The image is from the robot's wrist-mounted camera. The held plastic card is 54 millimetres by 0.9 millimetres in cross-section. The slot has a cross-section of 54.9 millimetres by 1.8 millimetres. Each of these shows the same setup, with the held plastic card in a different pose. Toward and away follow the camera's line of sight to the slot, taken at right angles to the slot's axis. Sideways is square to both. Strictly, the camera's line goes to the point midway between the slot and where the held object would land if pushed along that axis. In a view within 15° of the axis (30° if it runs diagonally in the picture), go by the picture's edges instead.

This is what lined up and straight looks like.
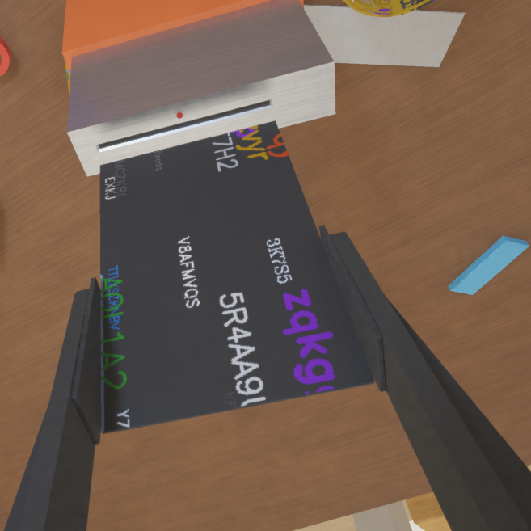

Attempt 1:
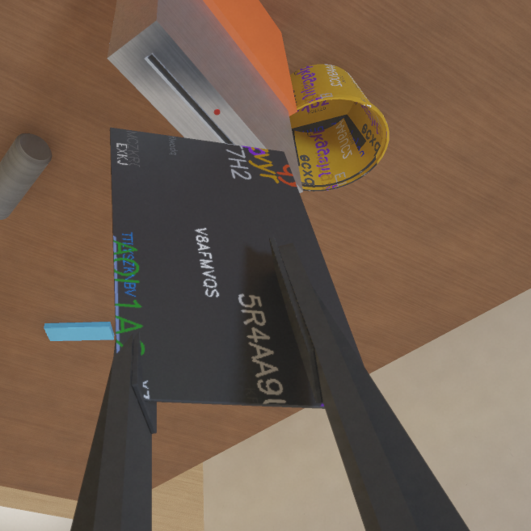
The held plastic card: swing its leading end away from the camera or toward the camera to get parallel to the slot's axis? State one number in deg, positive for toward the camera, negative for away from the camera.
3

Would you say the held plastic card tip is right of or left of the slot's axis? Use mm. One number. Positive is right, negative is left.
-2.1

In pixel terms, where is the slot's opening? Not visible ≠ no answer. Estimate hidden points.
(205, 118)

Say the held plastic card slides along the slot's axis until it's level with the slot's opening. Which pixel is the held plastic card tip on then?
(198, 115)

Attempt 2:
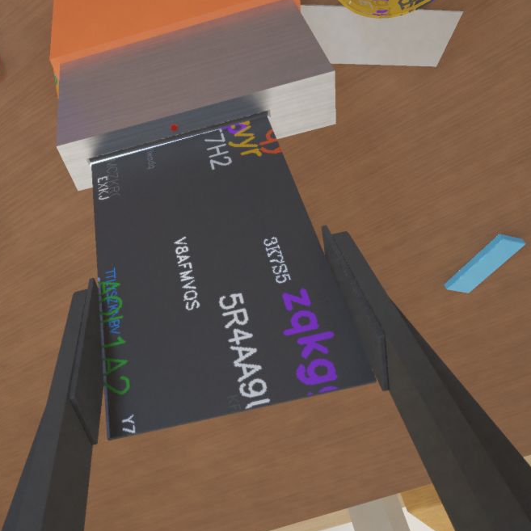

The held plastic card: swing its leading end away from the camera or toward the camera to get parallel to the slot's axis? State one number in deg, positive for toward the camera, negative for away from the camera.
-1

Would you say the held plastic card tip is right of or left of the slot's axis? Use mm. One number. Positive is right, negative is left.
0.0

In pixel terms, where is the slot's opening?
(177, 138)

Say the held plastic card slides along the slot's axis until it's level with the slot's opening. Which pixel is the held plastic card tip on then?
(177, 139)

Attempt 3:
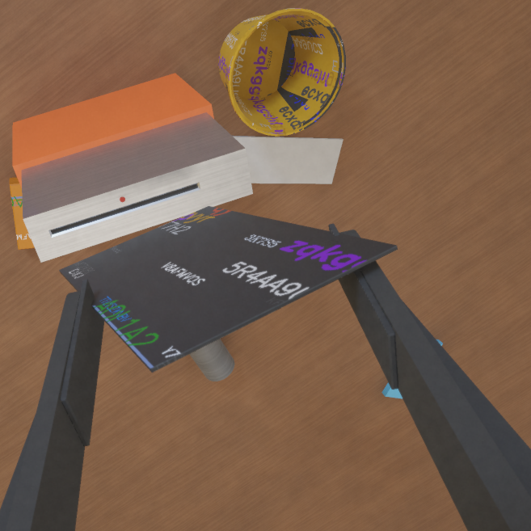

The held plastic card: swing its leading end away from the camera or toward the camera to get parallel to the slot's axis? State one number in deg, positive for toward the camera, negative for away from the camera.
15

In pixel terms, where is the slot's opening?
(125, 209)

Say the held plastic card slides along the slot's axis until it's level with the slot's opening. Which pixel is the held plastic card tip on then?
(125, 210)

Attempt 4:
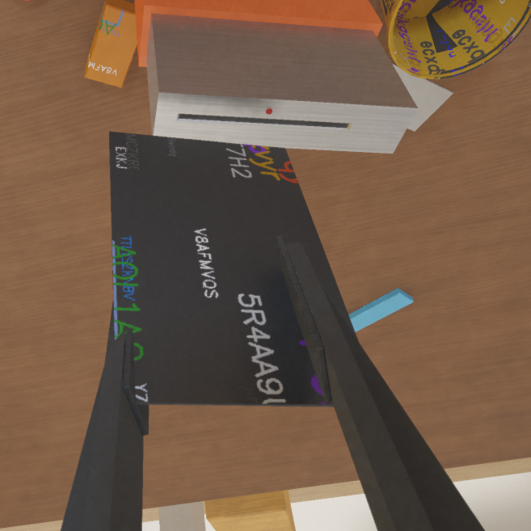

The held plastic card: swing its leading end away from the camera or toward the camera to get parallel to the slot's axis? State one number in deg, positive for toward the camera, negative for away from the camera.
3

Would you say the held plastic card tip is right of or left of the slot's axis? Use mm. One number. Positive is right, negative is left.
-20.7

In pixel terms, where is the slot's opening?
(265, 122)

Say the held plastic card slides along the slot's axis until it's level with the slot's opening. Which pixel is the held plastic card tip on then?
(195, 119)

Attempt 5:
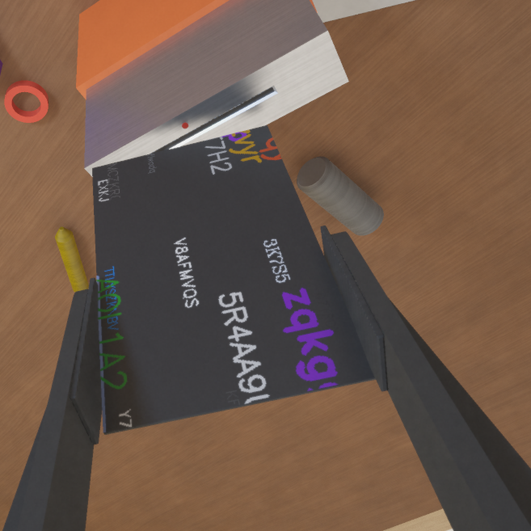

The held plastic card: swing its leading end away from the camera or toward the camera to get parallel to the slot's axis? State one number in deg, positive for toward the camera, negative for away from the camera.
1

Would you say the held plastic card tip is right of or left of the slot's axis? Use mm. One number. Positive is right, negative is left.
-4.7

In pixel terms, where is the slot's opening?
(192, 135)

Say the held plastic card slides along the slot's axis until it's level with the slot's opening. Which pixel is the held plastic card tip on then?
(176, 136)

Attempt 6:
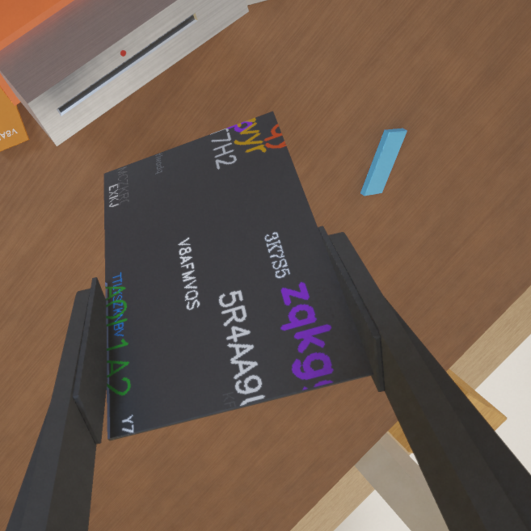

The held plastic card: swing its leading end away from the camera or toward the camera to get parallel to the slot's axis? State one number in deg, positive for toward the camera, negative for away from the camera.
11

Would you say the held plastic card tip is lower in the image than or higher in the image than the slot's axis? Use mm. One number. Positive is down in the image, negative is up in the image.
8.5

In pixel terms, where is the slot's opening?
(128, 64)

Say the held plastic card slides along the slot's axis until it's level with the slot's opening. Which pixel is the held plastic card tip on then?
(133, 100)

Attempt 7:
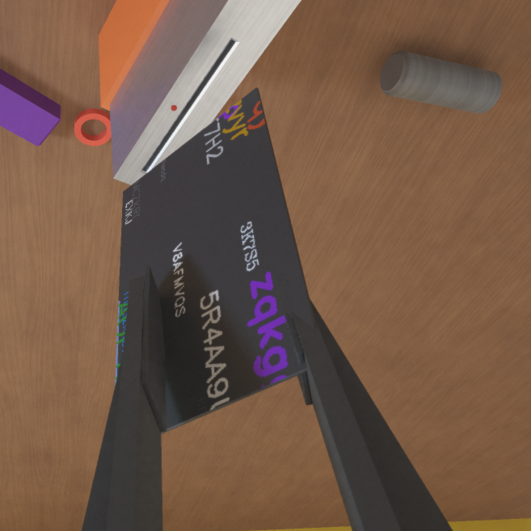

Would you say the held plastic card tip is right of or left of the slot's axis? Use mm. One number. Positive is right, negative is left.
-1.9

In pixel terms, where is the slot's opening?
(185, 112)

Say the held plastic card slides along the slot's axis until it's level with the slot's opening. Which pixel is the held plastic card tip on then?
(178, 109)
